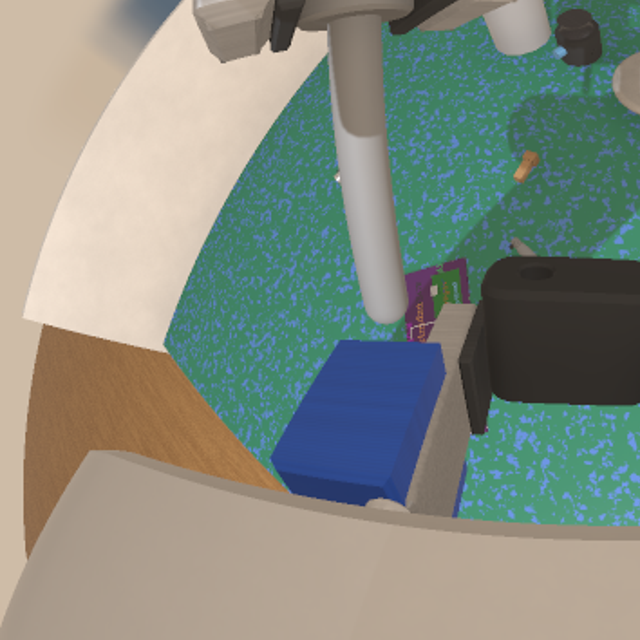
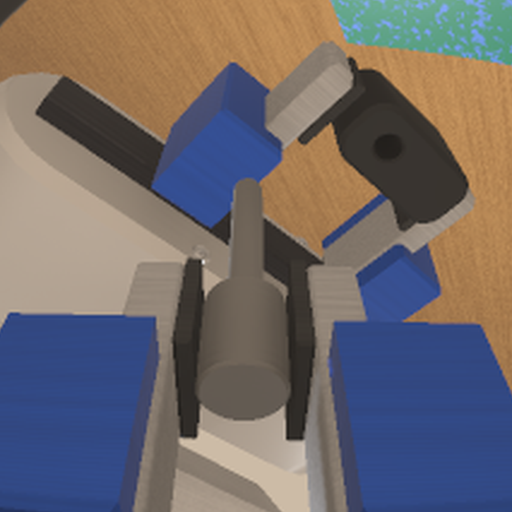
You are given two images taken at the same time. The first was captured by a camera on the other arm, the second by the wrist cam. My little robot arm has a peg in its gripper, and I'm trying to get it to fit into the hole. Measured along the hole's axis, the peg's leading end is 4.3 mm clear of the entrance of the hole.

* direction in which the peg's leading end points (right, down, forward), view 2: [0.00, -0.68, 0.73]
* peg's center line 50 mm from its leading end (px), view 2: (243, 373)
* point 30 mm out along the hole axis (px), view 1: (537, 94)
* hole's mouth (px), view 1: (536, 270)
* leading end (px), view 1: (390, 320)
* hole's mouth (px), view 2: (388, 148)
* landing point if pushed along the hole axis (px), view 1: (396, 347)
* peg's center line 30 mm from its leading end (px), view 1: (356, 77)

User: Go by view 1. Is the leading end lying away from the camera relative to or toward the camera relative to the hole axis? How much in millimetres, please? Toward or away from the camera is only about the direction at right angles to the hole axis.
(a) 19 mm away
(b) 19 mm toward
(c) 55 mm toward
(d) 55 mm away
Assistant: b

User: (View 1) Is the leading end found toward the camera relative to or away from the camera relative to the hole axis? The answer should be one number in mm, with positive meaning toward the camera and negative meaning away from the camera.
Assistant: 19

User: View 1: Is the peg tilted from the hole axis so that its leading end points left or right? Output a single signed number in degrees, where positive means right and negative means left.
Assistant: 0
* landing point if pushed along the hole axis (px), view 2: (248, 175)

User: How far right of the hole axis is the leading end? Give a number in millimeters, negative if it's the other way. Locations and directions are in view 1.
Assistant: -22

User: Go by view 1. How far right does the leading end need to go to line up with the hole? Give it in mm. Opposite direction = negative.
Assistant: 22
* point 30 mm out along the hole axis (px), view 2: (422, 230)
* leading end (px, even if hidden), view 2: (248, 185)

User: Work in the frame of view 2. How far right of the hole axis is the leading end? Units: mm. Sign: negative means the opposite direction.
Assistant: -29
